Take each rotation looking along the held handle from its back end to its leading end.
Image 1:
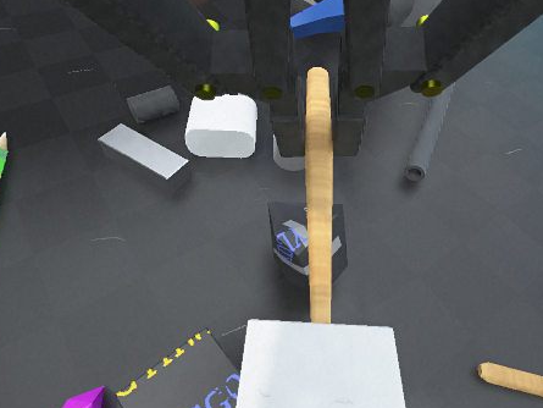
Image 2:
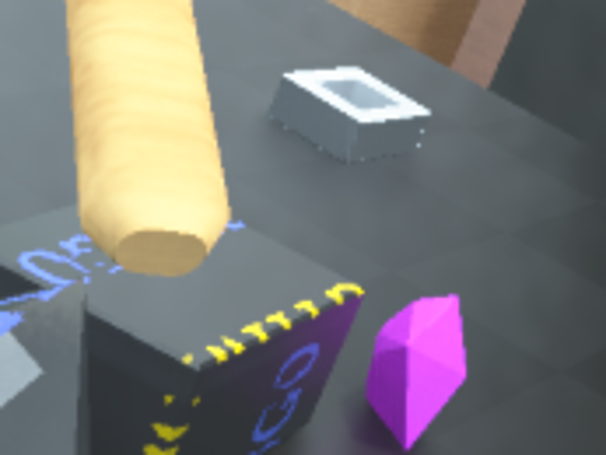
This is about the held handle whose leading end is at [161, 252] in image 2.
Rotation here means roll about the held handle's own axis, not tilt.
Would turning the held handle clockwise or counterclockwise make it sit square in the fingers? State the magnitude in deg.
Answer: Counterclockwise, 8°
